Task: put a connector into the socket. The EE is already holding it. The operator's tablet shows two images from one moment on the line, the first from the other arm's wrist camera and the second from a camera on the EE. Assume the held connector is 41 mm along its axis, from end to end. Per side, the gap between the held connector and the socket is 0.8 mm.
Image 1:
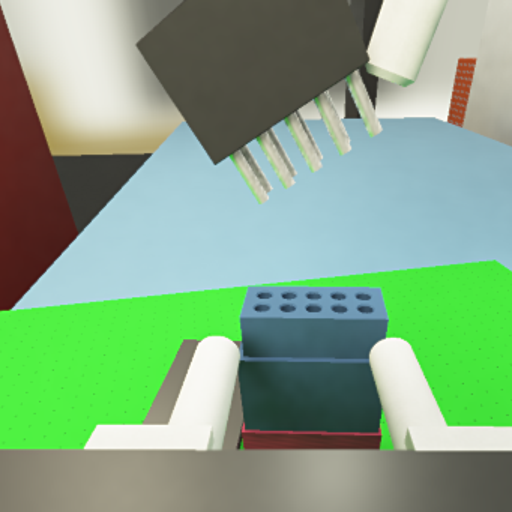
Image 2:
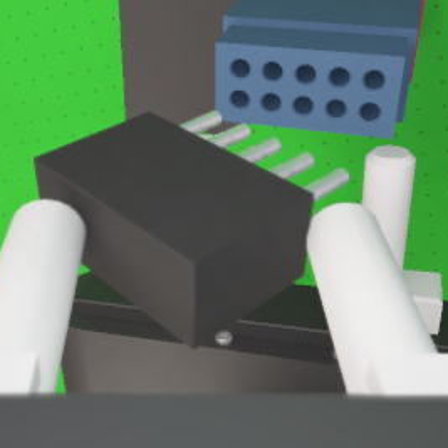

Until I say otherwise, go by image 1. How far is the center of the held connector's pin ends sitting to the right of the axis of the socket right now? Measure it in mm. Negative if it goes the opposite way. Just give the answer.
+0.2

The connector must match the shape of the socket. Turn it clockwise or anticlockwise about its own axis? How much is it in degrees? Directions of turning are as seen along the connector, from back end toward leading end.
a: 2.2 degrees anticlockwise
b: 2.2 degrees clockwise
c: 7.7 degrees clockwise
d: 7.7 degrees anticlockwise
a

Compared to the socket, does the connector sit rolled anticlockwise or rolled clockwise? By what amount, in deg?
clockwise, 2.2 degrees

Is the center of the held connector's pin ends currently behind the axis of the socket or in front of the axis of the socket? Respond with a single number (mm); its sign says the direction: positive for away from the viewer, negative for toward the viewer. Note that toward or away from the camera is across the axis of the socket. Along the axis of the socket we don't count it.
+0.6

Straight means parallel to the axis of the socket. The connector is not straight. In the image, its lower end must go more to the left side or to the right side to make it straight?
left

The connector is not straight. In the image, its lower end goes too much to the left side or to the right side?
right
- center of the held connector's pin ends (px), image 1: [317, 164]
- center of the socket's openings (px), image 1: [313, 301]
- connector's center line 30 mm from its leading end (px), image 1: [251, 37]
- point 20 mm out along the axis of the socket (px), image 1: [315, 239]
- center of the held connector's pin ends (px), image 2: [273, 162]
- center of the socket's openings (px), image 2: [304, 90]
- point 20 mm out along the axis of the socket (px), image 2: [289, 124]
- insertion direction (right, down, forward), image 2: [0.29, -0.54, 0.79]
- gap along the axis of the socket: 39.7 mm
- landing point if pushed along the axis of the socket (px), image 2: [305, 88]
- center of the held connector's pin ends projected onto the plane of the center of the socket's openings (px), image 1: [314, 300]

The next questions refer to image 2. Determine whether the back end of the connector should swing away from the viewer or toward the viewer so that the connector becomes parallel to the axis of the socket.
toward

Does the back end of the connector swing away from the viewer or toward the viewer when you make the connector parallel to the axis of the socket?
toward

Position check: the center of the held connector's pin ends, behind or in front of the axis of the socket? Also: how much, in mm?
in front, 0.6 mm
